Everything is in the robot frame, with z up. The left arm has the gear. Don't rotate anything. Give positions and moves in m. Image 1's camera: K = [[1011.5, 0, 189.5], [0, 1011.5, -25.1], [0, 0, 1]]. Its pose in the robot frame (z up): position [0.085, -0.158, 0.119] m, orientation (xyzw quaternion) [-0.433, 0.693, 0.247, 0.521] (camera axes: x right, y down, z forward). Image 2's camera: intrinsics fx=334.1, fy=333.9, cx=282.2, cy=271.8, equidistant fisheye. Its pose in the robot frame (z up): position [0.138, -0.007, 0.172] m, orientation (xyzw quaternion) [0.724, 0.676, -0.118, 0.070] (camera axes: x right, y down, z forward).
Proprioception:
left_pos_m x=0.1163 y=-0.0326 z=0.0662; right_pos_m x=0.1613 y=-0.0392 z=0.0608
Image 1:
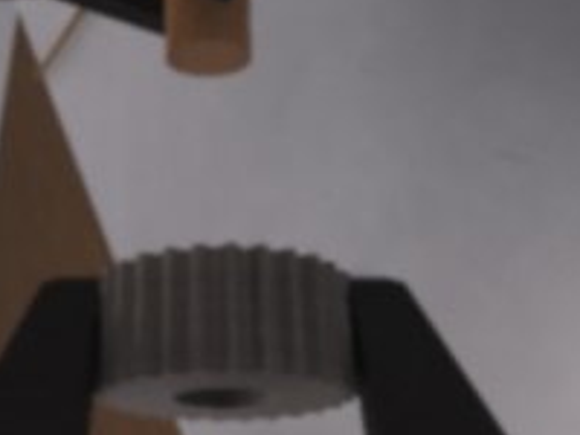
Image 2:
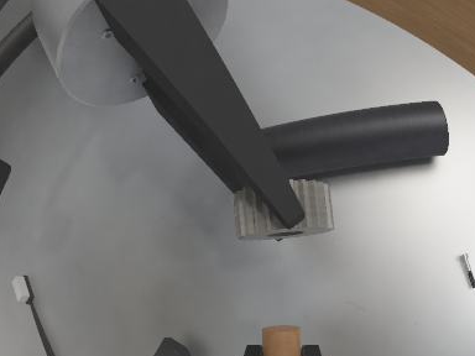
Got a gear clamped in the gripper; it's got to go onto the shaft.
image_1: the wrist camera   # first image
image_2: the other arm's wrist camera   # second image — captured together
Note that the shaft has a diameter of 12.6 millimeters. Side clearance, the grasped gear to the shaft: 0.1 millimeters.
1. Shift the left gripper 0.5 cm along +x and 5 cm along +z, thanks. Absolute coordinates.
x=0.1213 y=-0.0326 z=0.1162
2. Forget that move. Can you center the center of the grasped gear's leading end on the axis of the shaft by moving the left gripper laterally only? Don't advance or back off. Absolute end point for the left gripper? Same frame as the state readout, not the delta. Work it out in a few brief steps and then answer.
Now at x=0.1163 y=-0.0326 z=0.0662
Move by x=0.0001 y=-0.0019 z=0.0025
x: 0.1163 + 0.0001 = 0.1164
y: -0.0326 - 0.0019 = -0.0345
z: 0.0662 + 0.0025 = 0.0687
=> x=0.1164 y=-0.0345 z=0.0687
